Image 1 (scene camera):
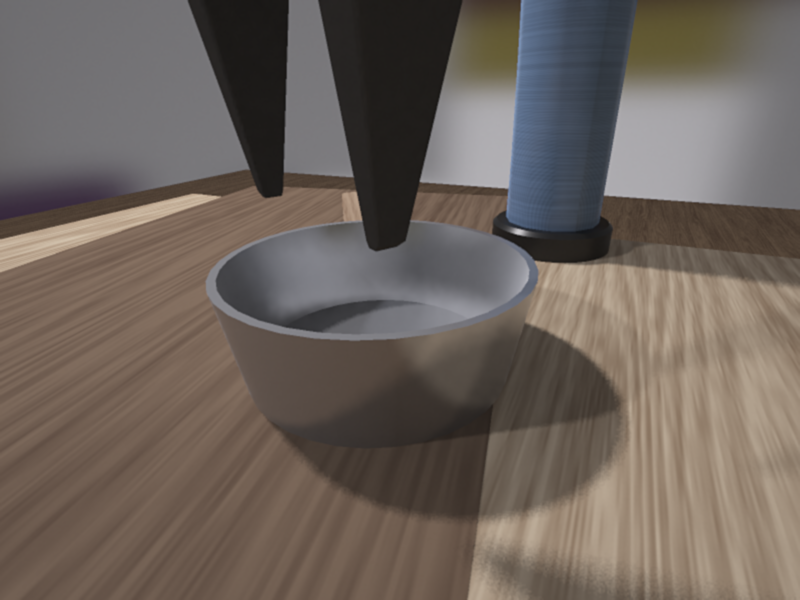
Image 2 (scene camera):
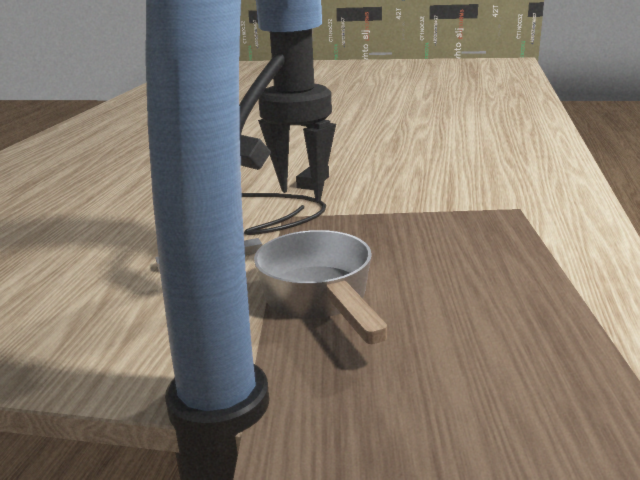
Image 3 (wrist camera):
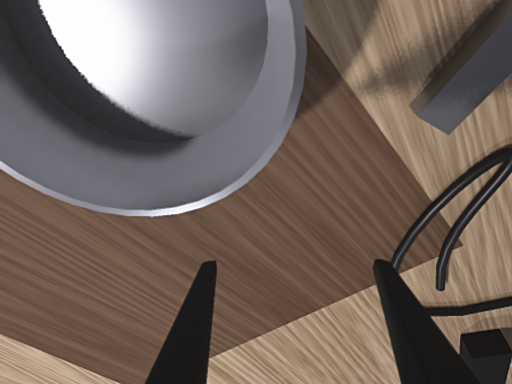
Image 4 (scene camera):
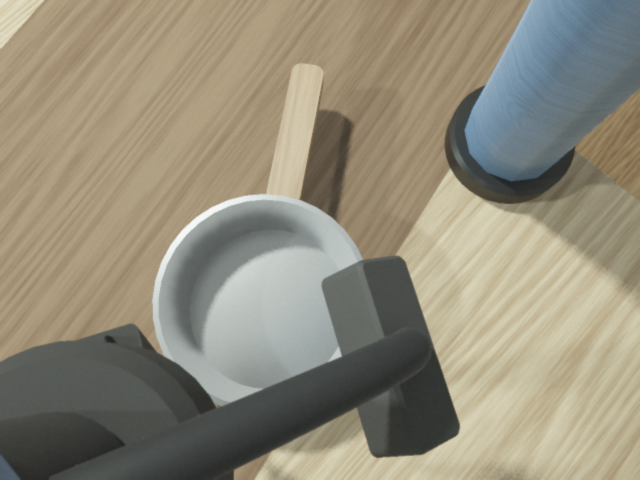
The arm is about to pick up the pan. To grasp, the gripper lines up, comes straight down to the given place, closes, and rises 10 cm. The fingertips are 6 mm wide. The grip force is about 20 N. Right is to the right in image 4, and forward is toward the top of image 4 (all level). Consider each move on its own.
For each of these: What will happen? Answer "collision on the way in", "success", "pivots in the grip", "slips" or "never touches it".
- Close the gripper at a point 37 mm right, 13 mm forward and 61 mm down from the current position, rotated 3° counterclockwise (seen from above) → pivots in the grip
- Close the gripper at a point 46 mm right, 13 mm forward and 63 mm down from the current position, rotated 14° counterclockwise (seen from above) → pivots in the grip
